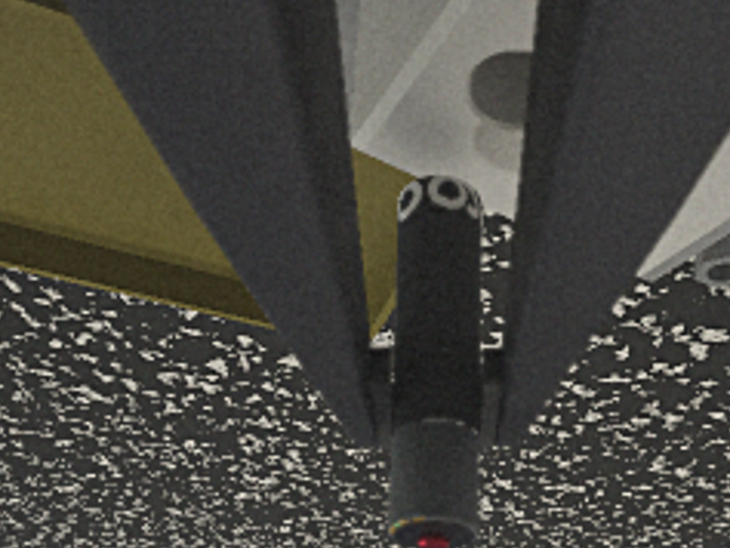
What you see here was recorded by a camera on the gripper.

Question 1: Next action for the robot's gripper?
Tilt the grasped battery's tail end 3° left and 5° to the far side, pivoting on its tip. Move the grasped battery 8.3 mm right and 10.8 mm to the near side. Then slide it straight in.
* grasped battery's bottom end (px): (440, 203)
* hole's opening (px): (516, 93)
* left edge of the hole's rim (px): (468, 89)
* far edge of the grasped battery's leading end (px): (440, 231)
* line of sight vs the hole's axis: 50°
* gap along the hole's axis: 6.6 mm
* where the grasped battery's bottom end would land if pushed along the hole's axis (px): (443, 154)
